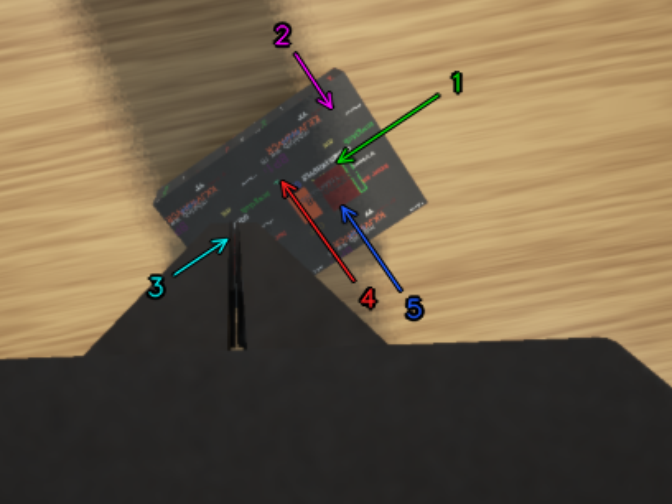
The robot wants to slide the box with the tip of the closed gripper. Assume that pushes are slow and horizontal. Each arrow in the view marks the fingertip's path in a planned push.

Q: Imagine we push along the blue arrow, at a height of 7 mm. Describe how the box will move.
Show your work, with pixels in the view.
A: The push goes from [400, 290] to [342, 207].
In the view, it goes mostly up.
The center of mass is at [289, 196]. Projected to the push's height, it's at [287, 192].
The push's line passes right of the center of mass.
Pushing up, right of the center of mass, turns it counterclockwise.
Answer: It slides, and turns counterclockwise by about 15° (seen from above).
